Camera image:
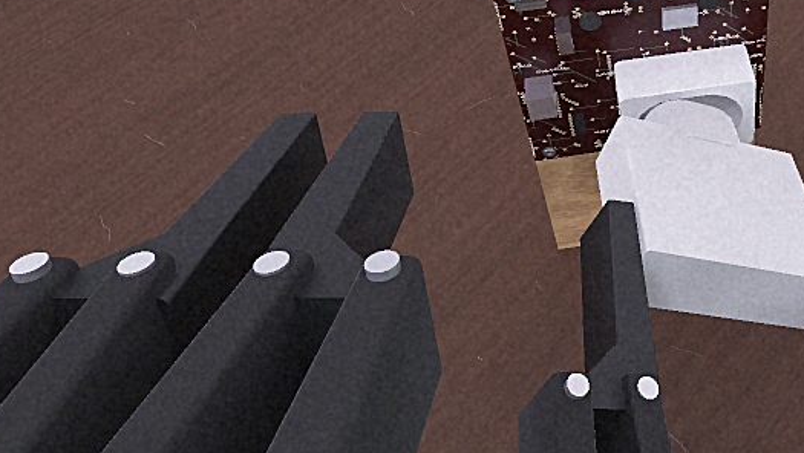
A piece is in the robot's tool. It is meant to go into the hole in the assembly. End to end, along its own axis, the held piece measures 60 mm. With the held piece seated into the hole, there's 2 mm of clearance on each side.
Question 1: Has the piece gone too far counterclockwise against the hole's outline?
No
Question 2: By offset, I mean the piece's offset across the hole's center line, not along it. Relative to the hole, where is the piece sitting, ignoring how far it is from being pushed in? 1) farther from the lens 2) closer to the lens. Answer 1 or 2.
2
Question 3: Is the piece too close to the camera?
Yes.
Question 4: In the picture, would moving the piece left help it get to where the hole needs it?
No
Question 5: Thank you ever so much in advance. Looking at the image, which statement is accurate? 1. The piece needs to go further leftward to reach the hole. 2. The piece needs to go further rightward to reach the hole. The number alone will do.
2
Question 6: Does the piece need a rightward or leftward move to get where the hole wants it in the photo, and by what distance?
Rightward, 1 mm
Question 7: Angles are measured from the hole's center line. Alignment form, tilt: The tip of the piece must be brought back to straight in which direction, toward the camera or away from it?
The tip must be brought back 10° toward the camera.
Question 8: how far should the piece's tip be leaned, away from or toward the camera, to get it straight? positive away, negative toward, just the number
-10°
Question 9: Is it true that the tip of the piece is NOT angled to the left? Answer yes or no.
no
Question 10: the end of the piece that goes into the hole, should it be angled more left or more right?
right
